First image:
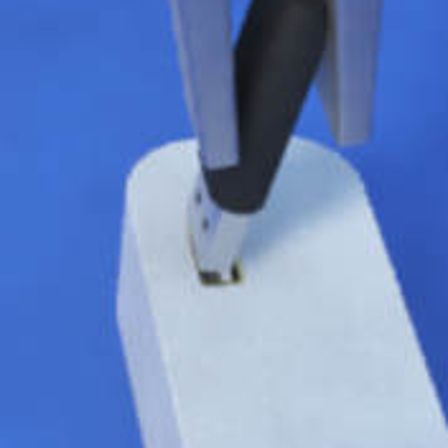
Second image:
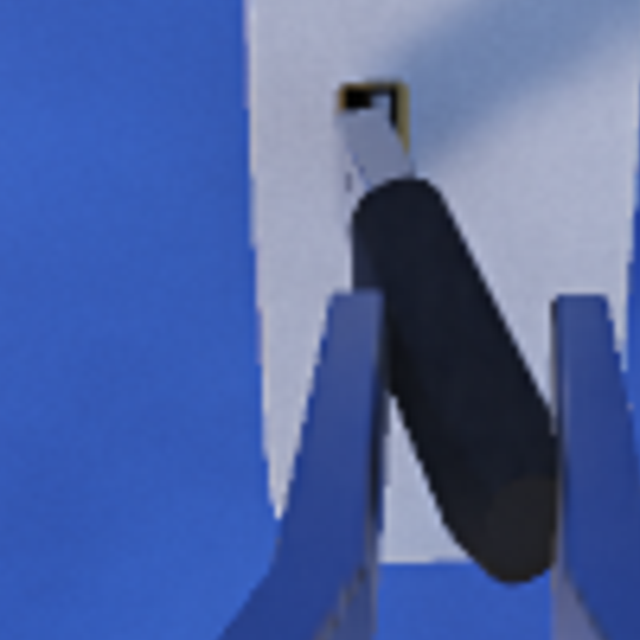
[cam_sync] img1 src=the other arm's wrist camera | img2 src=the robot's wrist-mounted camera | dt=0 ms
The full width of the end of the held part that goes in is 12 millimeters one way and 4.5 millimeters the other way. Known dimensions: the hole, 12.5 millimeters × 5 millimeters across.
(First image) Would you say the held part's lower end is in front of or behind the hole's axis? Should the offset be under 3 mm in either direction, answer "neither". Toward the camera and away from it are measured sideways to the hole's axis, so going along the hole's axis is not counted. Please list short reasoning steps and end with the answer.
The first image: leading end at [206, 241], hole at [214, 251]
The second image: leading end at [359, 165], hole at [373, 147]
Let g be the gap along the axis, d the offset away from the first image's camera, and s the offset to the right in the first image
s ≈ -1.3 mm
In the first image it looks 1.2 mm out along the axis: 0.73 g + 0.68 d = 1.2
In the second image it looks 1.3 mm out along the axis: 0.56 g - 0.77 d + 0.31 s = 1.3
Solving: g = 2.2 mm, d = -0.6 mm
Answer: neither

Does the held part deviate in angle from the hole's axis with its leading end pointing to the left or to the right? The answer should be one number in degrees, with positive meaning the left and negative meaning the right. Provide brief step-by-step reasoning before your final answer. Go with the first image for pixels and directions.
Leading end at [206, 241]
30 mm back along its center line: [268, 77]
If it were straight, that would be at [227, 72]
The difference has a component of 40.9 px to the right
At about 7.82 px/mm, that's 40.9 / 7.82 = 5.2 mm
Its rear end leans asin(5.2 / 30) = 10° that way, so its leading end points to the left
Answer: 10

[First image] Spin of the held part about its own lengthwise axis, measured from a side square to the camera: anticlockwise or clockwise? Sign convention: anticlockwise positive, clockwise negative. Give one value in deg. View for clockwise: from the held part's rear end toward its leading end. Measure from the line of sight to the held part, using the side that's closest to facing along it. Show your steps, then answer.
Across its leading end, its midline runs from [191, 240] to [222, 242]
Square to the camera, that would run from [191, 236] to [222, 247]
So it's rolled about 24° anticlockwise
Answer: 24
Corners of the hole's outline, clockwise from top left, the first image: [189, 222], [224, 219], [240, 281], [205, 283]
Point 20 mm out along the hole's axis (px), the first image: [228, 142]
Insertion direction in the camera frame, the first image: [-0.01, 0.71, 0.70]
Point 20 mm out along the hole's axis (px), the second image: [395, 285]
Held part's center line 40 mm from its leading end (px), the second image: [501, 478]
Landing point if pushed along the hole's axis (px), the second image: [357, 151]
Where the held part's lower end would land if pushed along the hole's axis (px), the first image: [205, 253]
